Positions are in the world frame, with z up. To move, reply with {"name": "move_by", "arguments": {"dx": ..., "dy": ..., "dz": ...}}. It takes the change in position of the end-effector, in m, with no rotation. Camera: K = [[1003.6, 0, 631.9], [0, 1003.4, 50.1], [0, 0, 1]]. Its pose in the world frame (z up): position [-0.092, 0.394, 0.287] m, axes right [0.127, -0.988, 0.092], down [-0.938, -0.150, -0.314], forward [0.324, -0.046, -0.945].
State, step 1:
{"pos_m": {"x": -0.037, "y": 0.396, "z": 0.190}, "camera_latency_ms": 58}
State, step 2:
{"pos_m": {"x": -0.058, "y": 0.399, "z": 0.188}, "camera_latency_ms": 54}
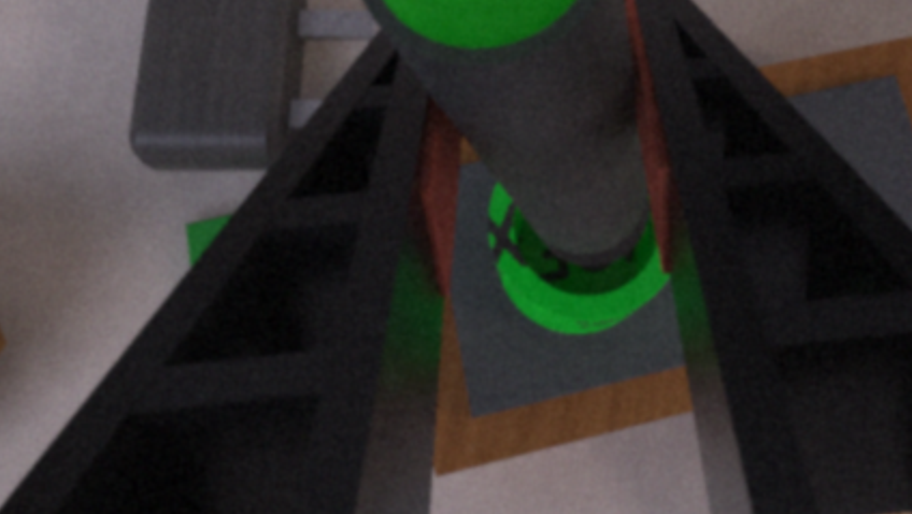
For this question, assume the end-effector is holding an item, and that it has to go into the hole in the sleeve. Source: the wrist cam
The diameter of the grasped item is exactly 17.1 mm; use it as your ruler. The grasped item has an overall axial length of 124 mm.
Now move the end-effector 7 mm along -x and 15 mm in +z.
{"name": "move_by", "arguments": {"dx": -0.007, "dy": 0.000, "dz": 0.015}}
